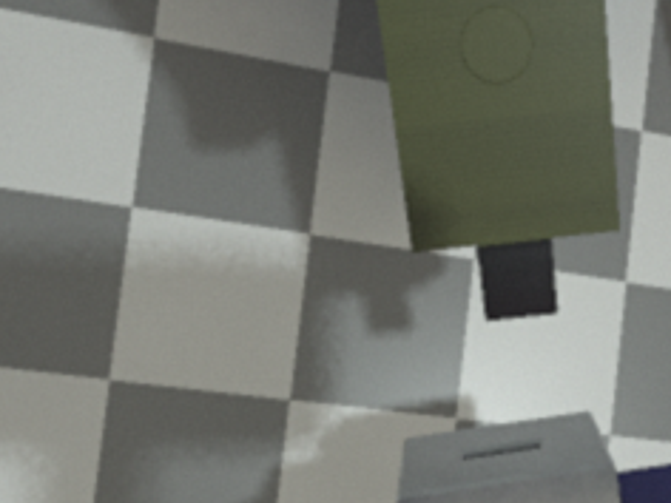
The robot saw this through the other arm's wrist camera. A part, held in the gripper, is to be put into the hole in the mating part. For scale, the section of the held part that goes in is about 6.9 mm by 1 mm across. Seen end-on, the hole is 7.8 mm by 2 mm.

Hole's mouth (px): (501, 448)
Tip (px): (521, 317)
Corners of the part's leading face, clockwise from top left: (484, 319), (557, 311), (558, 314), (484, 322)
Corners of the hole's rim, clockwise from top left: (462, 450), (538, 439), (540, 446), (463, 458)
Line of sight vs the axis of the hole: 67 deg
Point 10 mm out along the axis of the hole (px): (487, 355)
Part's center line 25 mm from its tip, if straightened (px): (483, 28)
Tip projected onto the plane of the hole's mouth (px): (539, 453)
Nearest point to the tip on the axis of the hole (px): (481, 316)

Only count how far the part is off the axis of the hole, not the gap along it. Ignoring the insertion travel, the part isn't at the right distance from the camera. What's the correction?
Move it farther from the camera.

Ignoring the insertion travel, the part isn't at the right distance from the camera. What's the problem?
It's too close to the camera.

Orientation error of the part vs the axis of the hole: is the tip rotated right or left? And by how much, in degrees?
Left, 2 deg

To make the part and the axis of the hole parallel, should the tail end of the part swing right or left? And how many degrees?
Left, 2 deg

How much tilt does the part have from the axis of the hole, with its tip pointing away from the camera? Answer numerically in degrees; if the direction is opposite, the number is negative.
-2

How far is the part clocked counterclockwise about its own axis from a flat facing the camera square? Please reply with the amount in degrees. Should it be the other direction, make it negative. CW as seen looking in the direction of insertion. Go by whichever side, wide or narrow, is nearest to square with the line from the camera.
2
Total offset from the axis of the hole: 4.5 mm
